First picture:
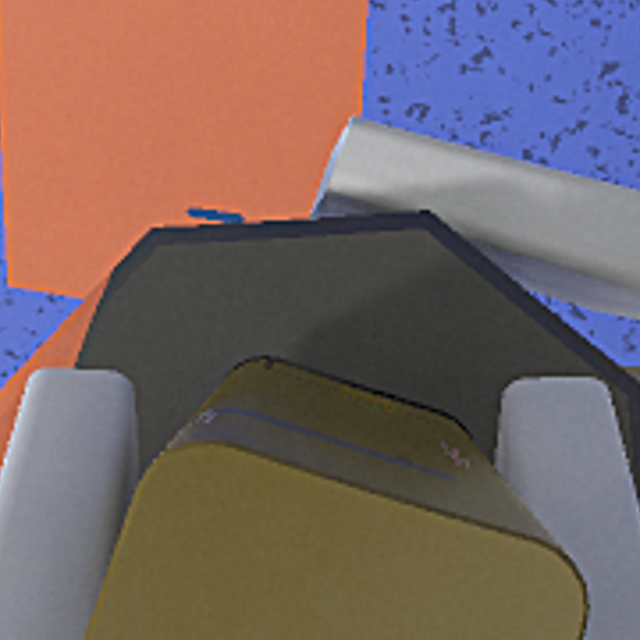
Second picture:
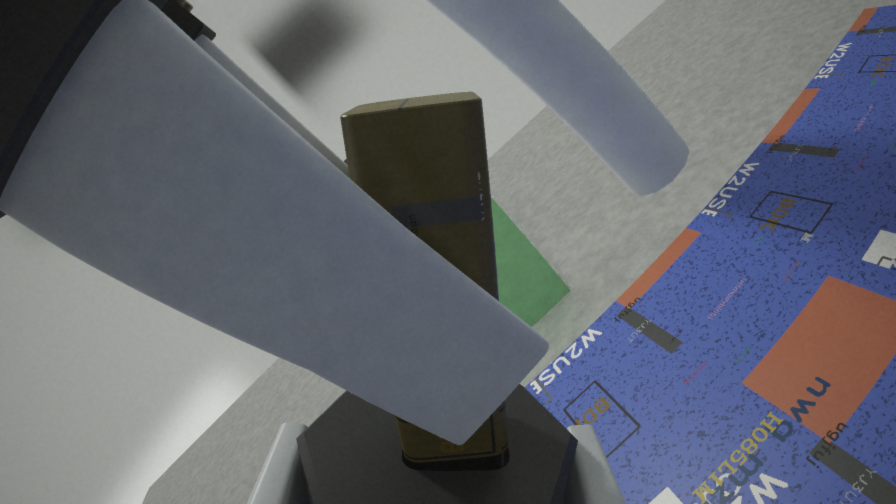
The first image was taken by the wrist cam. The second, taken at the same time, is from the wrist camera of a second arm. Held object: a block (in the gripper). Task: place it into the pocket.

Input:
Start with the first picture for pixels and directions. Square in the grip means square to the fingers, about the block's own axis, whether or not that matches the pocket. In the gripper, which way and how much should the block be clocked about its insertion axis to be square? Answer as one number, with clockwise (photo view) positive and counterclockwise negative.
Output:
-18°

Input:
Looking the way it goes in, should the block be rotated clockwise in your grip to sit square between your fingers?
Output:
No

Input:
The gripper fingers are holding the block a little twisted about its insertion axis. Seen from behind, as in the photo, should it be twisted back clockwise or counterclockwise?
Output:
Counterclockwise

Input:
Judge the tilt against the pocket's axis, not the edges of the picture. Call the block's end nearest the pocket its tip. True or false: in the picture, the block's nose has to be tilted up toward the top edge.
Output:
False

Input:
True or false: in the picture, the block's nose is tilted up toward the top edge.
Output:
True

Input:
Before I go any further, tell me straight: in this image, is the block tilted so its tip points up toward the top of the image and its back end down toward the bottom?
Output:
Yes
